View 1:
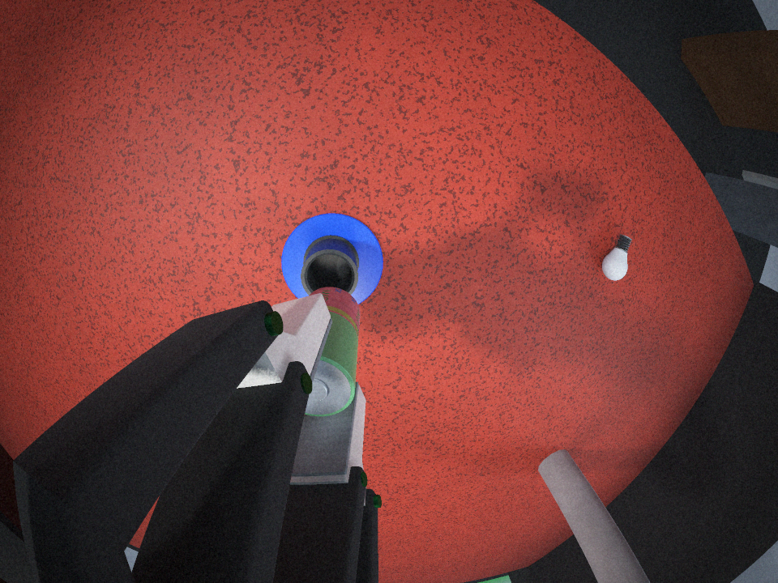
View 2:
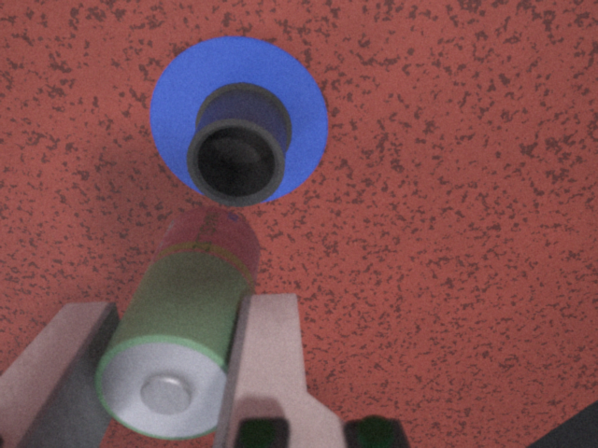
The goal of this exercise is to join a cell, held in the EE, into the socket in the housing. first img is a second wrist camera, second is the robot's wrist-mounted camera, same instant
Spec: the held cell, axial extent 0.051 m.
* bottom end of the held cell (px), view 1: (331, 313)
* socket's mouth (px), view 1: (329, 277)
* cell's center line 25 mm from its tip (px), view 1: (323, 344)
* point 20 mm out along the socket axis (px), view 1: (328, 290)
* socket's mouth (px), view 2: (235, 165)
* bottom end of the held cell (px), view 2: (212, 249)
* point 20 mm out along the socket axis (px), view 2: (228, 195)
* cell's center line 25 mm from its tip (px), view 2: (194, 306)
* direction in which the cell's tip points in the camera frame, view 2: [0.01, -0.47, 0.88]
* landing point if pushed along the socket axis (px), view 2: (231, 170)
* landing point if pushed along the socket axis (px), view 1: (333, 279)

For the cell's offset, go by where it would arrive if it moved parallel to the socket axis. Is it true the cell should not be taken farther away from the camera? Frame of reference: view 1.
Yes

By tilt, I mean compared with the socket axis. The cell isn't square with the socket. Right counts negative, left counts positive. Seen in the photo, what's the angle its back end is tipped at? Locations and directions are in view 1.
5°

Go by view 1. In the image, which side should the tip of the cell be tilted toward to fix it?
Left

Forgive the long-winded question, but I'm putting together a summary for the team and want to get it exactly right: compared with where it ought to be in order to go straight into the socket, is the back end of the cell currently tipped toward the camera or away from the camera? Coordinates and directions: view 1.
Away

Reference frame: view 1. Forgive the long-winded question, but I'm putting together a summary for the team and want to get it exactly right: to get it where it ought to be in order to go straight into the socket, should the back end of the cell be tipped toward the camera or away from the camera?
Toward

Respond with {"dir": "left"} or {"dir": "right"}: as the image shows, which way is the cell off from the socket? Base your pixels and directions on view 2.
{"dir": "left"}

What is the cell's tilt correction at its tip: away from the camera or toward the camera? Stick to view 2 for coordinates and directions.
The tip needs 5° toward the camera.

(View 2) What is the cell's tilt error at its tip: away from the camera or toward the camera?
The tip is off by 5° away from the camera.
